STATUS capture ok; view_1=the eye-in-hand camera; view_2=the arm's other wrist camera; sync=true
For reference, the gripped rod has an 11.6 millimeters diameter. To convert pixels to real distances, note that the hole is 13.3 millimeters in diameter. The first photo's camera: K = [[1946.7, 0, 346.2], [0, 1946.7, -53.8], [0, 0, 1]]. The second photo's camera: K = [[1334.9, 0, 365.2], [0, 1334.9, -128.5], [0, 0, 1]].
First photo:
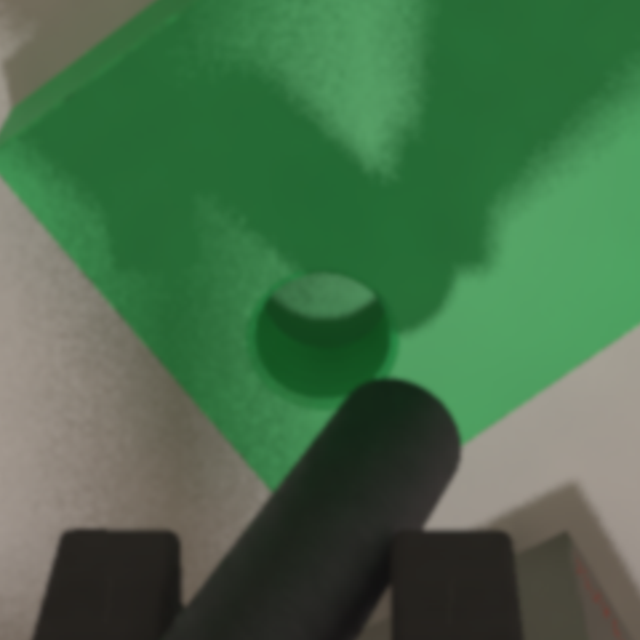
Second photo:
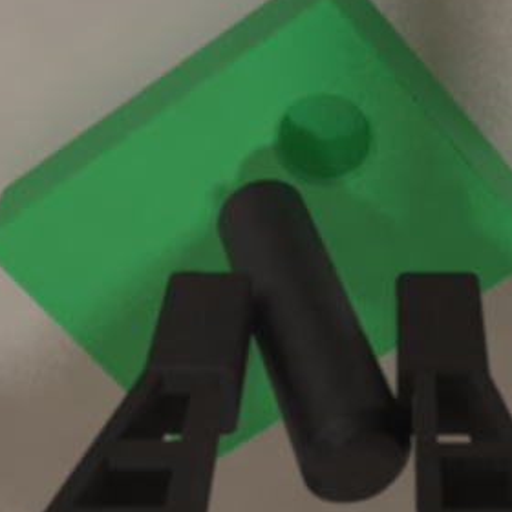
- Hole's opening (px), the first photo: (322, 340)
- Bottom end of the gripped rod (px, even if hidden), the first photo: (403, 431)
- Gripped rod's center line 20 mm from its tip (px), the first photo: (326, 544)
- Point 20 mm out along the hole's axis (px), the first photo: (316, 442)
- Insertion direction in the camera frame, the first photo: [0.01, -0.25, 0.97]
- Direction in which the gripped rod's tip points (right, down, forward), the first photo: [0.33, -0.21, 0.92]
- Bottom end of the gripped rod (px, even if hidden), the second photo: (259, 211)
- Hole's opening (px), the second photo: (324, 140)
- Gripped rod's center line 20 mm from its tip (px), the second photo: (297, 308)
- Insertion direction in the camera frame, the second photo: [0.02, -0.32, 0.95]
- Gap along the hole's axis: 17.9 mm
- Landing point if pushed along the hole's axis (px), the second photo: (271, 140)
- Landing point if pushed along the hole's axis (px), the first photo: (400, 340)
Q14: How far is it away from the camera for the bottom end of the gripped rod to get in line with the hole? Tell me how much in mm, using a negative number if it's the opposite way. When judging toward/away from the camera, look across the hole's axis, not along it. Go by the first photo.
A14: 0.1
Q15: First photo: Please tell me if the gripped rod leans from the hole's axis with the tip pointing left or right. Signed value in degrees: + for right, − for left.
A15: 18
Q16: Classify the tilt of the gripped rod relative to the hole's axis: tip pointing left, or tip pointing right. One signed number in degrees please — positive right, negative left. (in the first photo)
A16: 18
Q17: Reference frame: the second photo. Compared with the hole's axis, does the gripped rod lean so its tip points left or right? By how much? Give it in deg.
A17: Left, 18°
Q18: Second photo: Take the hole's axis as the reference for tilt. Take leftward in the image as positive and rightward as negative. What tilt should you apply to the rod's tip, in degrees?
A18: -18°
